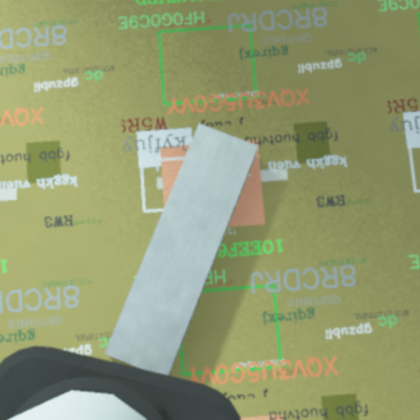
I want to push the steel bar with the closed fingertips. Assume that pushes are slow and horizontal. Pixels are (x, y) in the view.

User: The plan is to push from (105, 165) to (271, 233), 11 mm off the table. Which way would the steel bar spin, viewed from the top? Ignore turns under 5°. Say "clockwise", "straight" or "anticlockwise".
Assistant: clockwise
